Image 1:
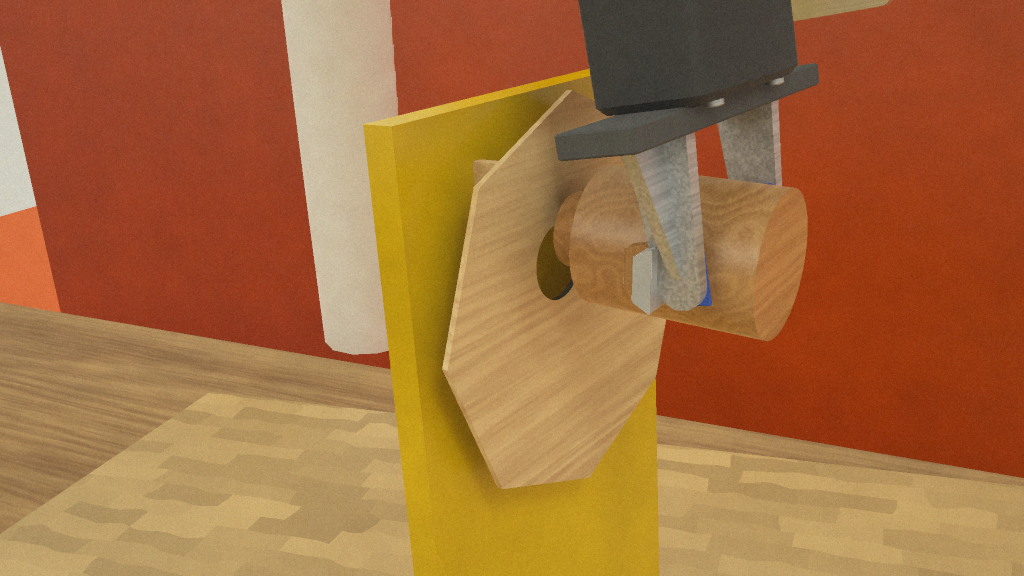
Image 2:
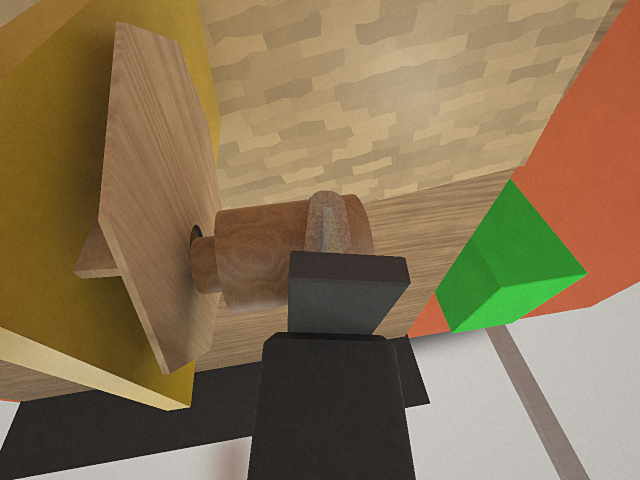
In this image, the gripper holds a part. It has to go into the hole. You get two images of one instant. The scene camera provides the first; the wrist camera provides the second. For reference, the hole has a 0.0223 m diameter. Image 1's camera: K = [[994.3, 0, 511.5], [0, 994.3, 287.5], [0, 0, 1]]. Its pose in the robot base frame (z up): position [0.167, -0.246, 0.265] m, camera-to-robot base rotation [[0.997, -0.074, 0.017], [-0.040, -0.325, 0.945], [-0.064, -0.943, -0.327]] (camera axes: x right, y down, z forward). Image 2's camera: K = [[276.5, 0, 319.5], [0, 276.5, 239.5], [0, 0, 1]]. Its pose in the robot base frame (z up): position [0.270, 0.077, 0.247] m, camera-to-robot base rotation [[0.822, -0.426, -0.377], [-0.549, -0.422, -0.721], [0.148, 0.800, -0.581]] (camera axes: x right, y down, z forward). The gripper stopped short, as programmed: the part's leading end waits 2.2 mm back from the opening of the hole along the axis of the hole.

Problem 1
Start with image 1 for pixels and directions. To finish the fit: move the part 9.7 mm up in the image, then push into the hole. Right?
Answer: No. That move goes the wrong way. Swing the part's rear end 5 degrees towards the camera, pivoting on its tip. Move the part 9.7 mm down in the image. Then push it straight in.
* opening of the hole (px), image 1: [559, 261]
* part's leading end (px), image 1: [571, 228]
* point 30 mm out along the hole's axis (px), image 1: [652, 276]
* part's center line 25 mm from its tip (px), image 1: [652, 242]
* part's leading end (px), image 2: [199, 266]
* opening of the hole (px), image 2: [198, 252]
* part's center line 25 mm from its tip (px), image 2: [267, 256]
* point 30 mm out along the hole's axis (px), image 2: [274, 247]
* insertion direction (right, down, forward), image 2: [-0.98, 0.06, -0.17]
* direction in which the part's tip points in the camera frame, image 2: [-0.98, 0.15, -0.15]
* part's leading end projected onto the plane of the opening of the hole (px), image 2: [193, 266]
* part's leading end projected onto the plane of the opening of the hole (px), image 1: [565, 227]

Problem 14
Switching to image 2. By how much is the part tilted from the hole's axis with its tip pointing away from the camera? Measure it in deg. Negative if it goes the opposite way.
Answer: 1
